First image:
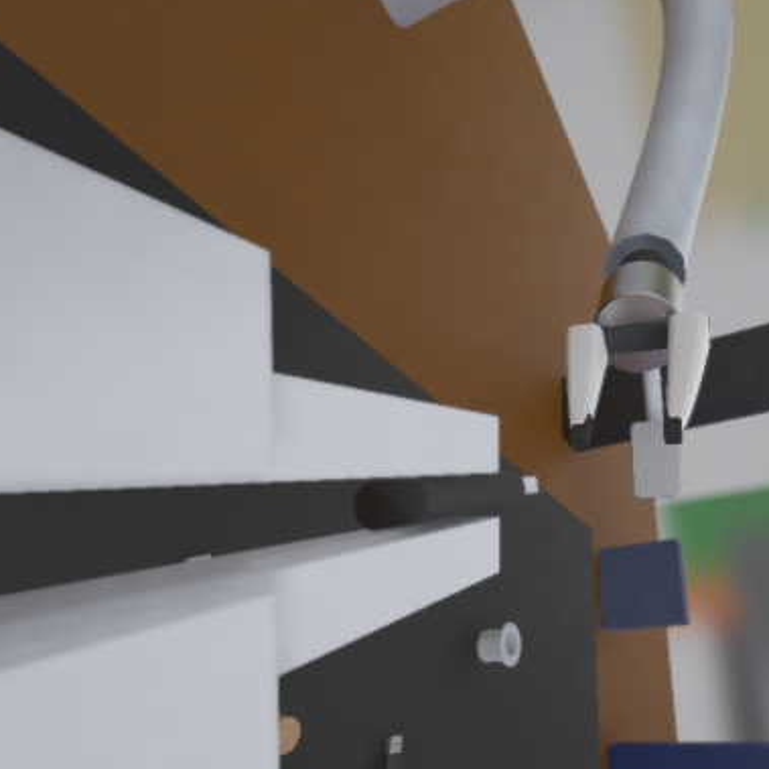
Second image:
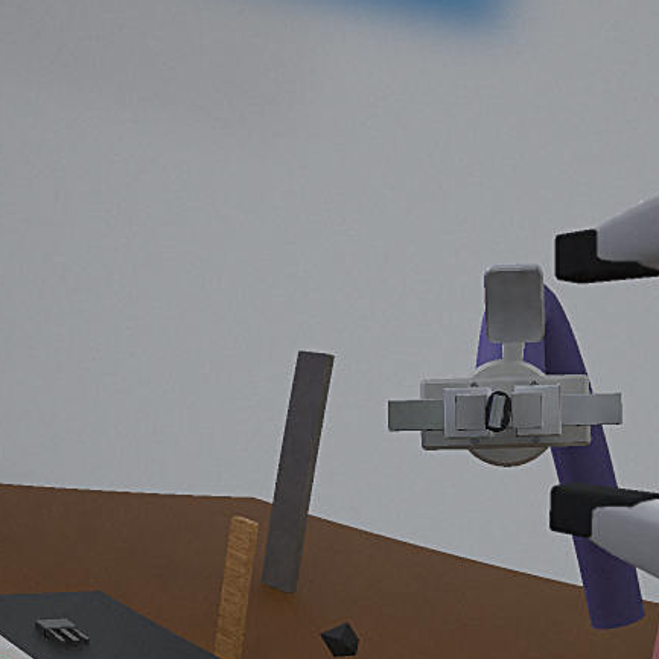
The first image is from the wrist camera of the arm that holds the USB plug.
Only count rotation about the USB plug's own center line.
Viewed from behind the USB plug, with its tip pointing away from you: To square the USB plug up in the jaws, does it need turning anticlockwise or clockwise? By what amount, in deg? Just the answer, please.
11.0° clockwise
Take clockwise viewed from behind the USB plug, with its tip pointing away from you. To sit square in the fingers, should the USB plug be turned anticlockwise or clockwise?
clockwise
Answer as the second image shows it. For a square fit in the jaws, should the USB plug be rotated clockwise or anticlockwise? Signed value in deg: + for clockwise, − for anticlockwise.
-11.0
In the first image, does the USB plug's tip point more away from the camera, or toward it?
away
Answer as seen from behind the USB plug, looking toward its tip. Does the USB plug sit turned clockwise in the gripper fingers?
no
